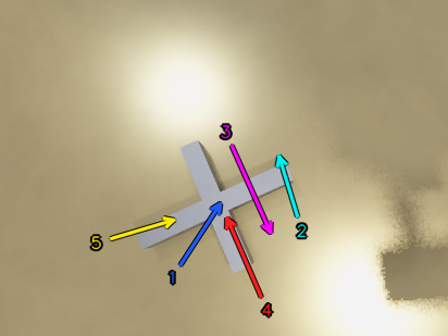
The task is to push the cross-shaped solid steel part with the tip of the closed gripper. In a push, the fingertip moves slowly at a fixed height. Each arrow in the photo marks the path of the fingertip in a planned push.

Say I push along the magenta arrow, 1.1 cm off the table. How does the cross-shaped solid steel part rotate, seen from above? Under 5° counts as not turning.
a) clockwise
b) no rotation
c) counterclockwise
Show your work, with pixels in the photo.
The push goes from (231, 146) to (270, 232).
In the photo, it goes mostly down.
The center of mass is at (217, 205).
The push's line passes right of the center of mass.
Pushing down, right of the center of mass, turns it clockwise.
Answer: a
